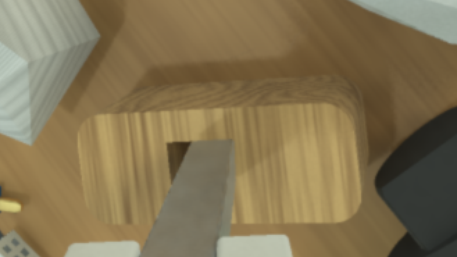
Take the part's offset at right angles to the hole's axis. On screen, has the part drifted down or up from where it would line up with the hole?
Up
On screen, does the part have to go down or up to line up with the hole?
Down
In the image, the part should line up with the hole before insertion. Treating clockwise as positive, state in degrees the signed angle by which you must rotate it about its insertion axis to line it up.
-3°
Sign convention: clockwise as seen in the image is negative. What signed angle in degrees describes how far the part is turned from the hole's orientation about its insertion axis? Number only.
-3
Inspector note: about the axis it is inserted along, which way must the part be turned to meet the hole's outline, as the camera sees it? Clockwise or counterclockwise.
counterclockwise
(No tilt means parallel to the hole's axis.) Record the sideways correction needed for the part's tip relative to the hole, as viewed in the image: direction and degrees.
Right, 13°
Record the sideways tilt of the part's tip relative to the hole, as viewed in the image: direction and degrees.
Left, 13°
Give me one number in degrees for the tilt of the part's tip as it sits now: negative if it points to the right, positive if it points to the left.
+13°
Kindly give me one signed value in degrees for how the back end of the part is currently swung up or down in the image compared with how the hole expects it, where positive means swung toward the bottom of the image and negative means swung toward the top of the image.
-8°
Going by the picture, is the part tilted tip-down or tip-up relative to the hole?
tip-down
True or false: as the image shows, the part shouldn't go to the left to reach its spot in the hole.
False
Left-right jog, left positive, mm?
6.9 mm
